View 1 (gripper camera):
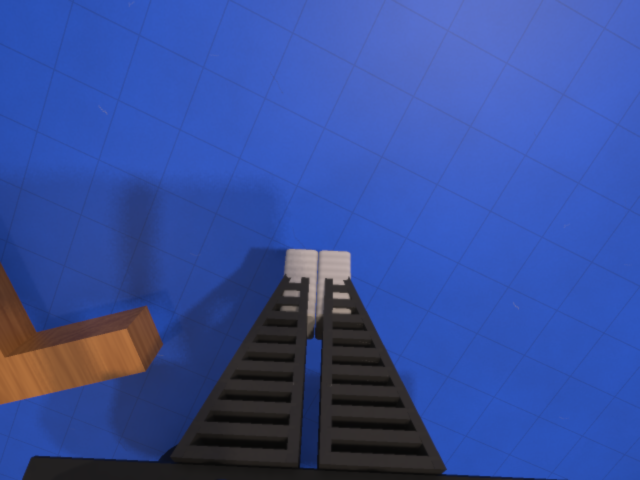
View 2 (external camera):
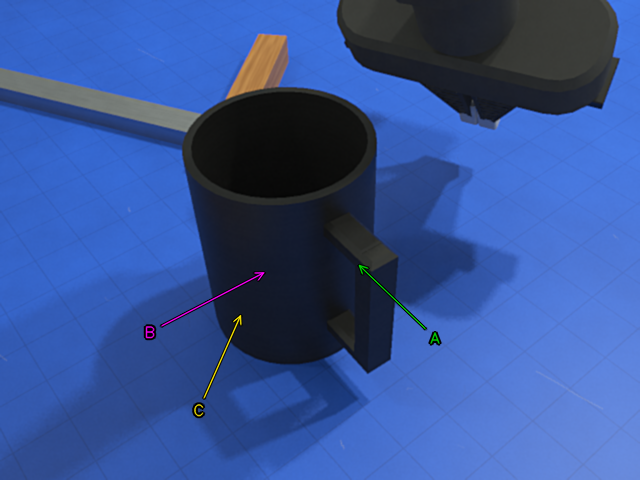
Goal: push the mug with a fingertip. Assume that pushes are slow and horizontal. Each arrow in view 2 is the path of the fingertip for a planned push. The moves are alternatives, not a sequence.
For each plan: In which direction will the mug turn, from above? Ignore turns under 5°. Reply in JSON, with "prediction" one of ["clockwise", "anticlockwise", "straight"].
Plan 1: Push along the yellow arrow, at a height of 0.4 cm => {"prediction": "clockwise"}
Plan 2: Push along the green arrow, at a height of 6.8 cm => {"prediction": "straight"}
